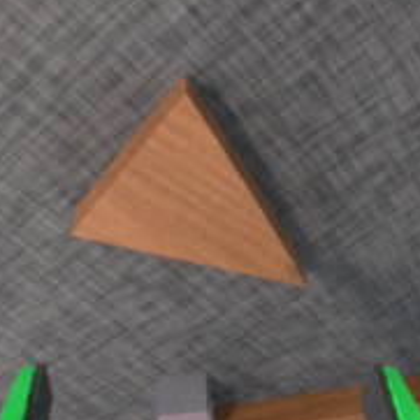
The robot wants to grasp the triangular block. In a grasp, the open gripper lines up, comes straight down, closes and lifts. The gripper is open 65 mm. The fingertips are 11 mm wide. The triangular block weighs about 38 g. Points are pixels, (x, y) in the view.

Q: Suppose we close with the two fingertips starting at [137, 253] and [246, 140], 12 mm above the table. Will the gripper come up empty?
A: No.
